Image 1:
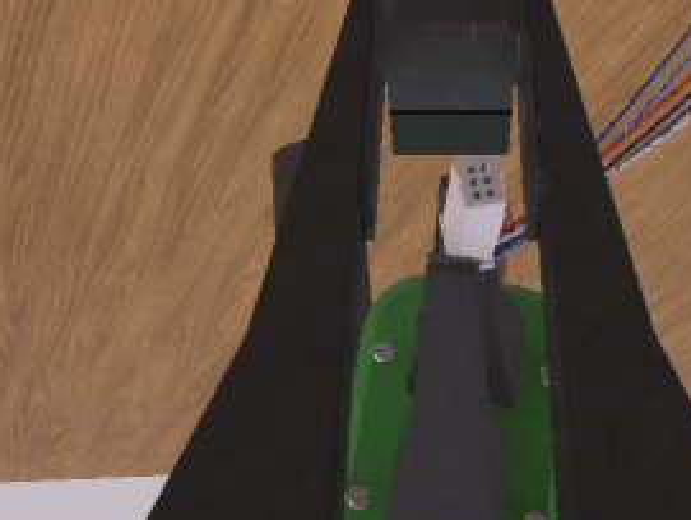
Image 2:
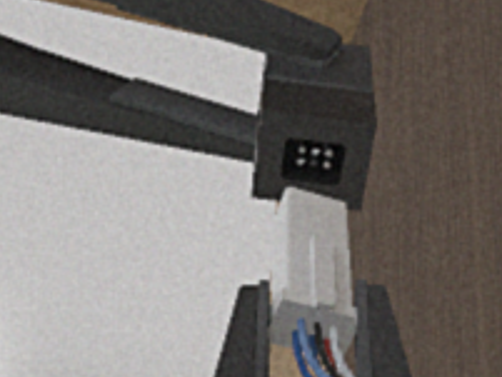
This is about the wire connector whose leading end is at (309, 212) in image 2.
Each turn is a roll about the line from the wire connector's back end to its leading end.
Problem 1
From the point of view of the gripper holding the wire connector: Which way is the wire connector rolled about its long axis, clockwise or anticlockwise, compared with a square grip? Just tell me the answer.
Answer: clockwise
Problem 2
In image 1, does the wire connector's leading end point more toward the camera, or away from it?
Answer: toward
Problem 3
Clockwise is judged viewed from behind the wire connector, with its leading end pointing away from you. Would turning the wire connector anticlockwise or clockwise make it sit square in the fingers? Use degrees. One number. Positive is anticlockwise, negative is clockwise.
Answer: 20
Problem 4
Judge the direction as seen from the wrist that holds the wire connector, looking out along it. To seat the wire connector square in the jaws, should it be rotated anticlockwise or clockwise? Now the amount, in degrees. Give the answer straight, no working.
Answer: anticlockwise, 20°
